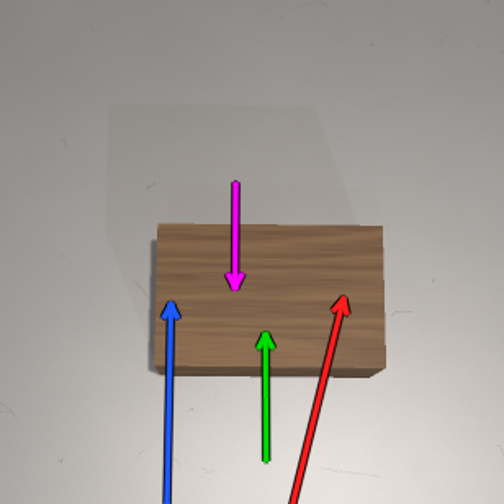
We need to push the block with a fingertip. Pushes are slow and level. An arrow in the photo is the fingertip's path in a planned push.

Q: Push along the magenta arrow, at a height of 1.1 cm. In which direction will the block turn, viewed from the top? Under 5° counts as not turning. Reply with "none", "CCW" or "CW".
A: CCW
